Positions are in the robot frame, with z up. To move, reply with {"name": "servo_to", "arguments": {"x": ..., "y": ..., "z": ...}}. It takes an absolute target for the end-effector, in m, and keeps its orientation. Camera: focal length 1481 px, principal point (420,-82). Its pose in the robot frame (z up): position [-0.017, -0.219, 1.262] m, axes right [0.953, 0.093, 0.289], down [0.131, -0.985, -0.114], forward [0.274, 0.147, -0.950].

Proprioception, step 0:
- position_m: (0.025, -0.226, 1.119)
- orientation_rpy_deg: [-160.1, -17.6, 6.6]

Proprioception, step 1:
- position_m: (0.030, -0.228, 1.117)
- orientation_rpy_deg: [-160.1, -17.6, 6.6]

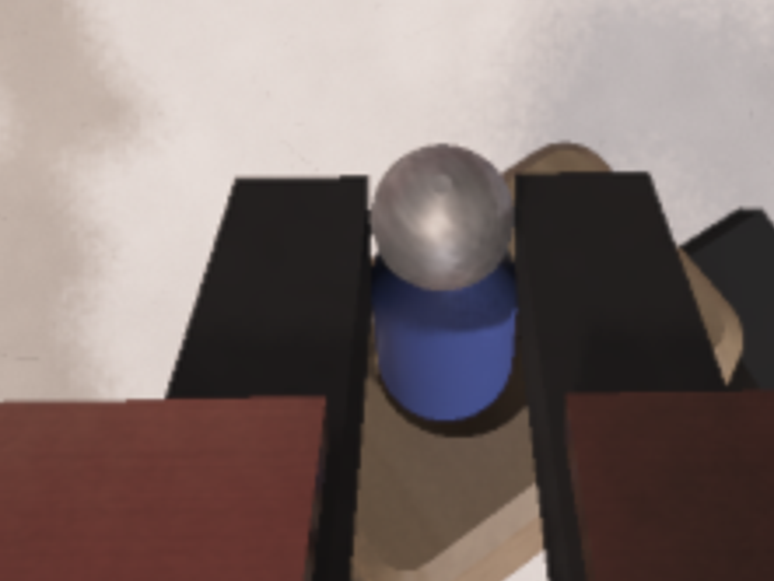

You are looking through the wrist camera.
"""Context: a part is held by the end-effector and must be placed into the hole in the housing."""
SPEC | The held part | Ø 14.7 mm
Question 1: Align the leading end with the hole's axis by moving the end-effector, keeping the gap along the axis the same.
{"name": "servo_to", "arguments": {"x": 0.031, "y": -0.227, "z": 1.117}}
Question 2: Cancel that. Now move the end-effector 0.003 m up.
{"name": "servo_to", "arguments": {"x": 0.030, "y": -0.228, "z": 1.120}}
